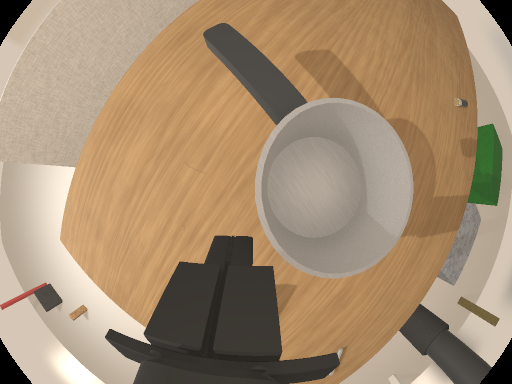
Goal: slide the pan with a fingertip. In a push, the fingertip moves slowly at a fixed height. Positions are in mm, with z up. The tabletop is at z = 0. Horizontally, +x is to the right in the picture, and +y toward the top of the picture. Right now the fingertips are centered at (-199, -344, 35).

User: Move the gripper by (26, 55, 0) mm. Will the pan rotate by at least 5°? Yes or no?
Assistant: Yes
